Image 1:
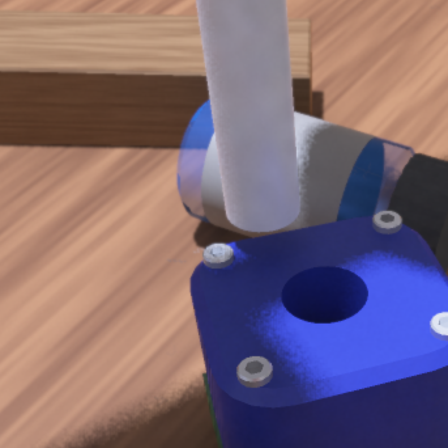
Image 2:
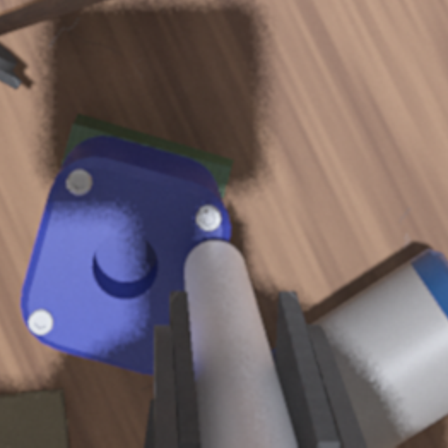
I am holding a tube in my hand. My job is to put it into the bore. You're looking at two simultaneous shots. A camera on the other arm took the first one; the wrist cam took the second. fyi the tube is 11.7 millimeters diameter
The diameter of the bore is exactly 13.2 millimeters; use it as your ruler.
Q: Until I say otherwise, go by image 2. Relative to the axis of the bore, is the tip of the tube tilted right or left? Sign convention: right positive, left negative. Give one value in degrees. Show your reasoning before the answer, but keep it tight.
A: Tip at (215, 271)
50 mm back along its center line: (234, 383)
If it were straight, that would be at (241, 384)
The difference has a component of 7.5 px left
At about 7.41 px/mm, that's 7.5 / 7.41 = 1.0 mm
Its back end leans asin(1.0 / 50) = 1° that way, so its tip points right
Answer: 1
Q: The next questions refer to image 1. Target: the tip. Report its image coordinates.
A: (263, 209)
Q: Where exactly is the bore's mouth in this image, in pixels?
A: (324, 293)
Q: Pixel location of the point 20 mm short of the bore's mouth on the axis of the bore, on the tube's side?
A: (318, 182)
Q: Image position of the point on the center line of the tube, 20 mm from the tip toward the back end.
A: (251, 95)
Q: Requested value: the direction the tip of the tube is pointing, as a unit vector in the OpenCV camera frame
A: [-0.02, 0.71, 0.70]
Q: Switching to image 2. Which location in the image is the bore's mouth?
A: (125, 266)
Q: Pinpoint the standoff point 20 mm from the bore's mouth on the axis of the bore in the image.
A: (121, 300)
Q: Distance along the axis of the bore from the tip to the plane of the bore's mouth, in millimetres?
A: 5.4 mm
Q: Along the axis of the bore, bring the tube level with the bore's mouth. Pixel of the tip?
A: (213, 263)
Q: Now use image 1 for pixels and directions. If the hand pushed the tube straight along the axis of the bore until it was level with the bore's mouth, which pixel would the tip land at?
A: (266, 236)
